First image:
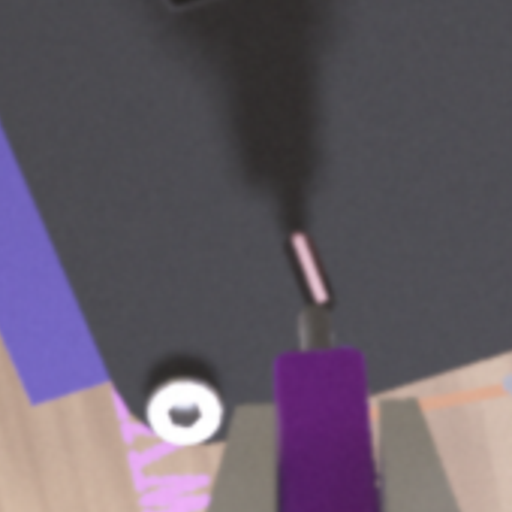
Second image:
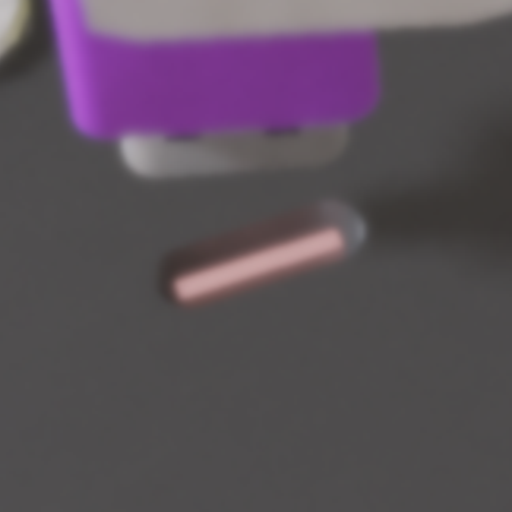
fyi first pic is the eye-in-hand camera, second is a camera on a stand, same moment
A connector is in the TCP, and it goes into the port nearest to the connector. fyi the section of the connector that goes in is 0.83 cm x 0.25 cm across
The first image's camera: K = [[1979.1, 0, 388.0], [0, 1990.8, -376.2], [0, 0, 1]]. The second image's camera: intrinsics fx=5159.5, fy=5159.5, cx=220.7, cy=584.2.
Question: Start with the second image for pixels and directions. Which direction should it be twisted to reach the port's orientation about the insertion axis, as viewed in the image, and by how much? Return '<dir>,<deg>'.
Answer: counterclockwise,17
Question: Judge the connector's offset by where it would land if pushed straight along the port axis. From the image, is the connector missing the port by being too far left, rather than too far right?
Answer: Yes
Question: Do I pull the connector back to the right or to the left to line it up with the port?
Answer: right
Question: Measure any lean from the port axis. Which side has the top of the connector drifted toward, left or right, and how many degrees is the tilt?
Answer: Left, 2°
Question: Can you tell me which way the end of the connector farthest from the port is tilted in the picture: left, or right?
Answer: Left
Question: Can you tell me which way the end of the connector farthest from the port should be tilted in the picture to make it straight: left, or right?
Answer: Right
